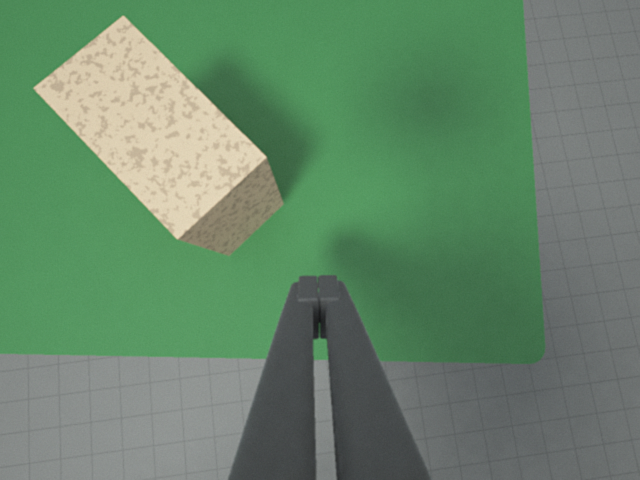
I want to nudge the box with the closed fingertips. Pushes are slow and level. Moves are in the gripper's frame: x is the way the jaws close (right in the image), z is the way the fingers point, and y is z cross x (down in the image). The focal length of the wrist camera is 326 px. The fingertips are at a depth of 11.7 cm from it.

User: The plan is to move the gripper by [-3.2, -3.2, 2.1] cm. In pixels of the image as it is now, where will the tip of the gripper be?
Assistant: [229, 191]

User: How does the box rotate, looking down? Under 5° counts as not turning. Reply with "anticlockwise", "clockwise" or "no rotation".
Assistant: no rotation

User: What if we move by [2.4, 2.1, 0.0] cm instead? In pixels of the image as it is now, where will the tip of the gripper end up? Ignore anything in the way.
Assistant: [381, 336]

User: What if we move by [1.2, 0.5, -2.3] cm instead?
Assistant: [358, 351]

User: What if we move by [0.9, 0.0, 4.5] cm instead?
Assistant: [333, 238]
